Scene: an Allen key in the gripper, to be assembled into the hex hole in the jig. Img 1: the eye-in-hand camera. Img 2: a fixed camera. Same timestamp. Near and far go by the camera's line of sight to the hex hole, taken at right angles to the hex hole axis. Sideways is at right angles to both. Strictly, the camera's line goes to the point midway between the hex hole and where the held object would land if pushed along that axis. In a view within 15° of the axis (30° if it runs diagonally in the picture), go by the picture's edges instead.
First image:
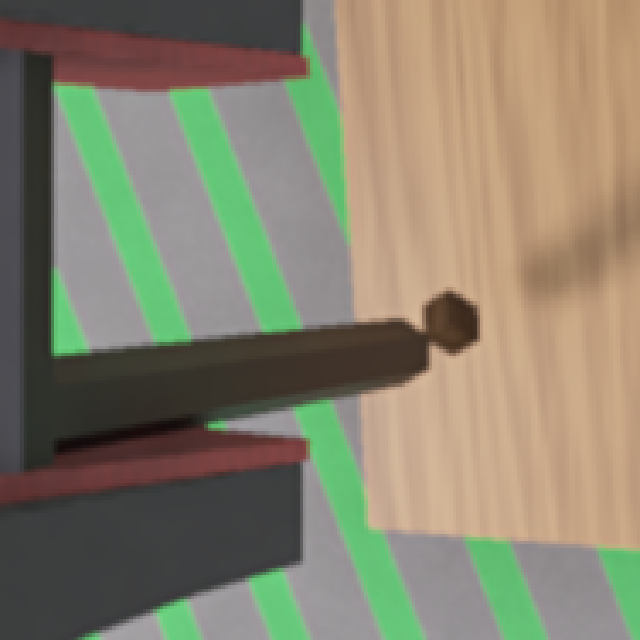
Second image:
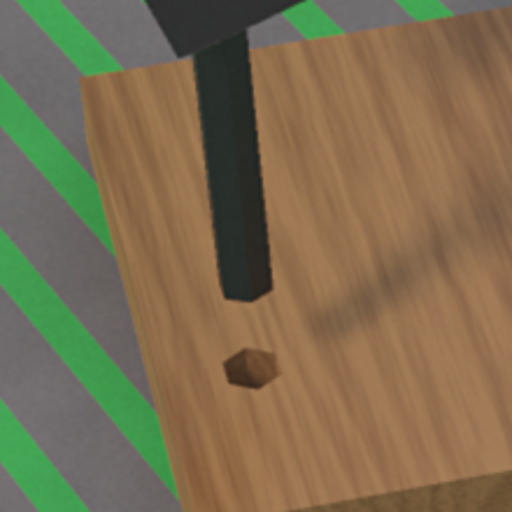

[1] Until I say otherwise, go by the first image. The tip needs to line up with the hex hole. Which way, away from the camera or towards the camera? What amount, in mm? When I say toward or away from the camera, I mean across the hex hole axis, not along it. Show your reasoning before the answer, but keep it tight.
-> The first image: tip at (404, 351), hex hole at (450, 322)
The second image: tip at (246, 289), hex hole at (251, 368)
Let g be the gap along the axis, d the offset away from the first image's camera, and s the offset downward in the first image
s ≈ 0.2 mm
In the first image it looks 4.8 mm out along the axis: 0.4 g + 0.92 d = 4.8
In the second image it looks 8.1 mm out along the axis: 0.71 g - 0.43 d - 0.56 s = 8.1
Solving: g = 11.7 mm, d = 0.1 mm
Final answer: 0.1 mm towards
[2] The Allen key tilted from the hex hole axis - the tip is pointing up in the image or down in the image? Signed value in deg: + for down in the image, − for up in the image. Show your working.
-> Tip at (404, 351)
50 mm back along its center line: (75, 401)
If it were straight, that would be at (92, 529)
The difference has a component of 118.3 px up in the image
At about 16.67 px/mm, that's 118.3 / 16.67 = 7.1 mm
Its tail end leans asin(7.1 / 50) = 8° that way, so its tip points down in the image
Final answer: 8
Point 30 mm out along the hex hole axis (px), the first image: (315, 399)
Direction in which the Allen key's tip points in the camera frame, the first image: [0.42, 0.00, 0.91]
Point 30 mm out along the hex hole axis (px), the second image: (238, 149)
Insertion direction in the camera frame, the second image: [0.03, 0.64, 0.77]
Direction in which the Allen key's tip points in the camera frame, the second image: [0.08, 0.74, 0.67]
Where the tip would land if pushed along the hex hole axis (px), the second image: (251, 370)
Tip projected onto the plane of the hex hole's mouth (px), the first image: (450, 325)
